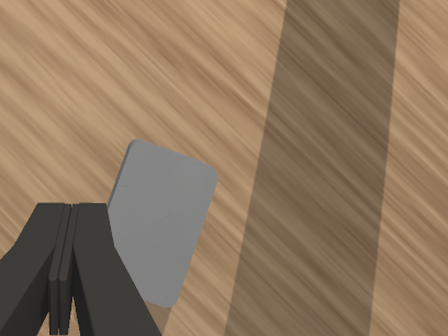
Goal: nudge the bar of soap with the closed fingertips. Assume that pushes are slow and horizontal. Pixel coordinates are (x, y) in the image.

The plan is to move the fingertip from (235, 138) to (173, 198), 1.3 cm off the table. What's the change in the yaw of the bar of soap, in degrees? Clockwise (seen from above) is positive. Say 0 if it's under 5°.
0
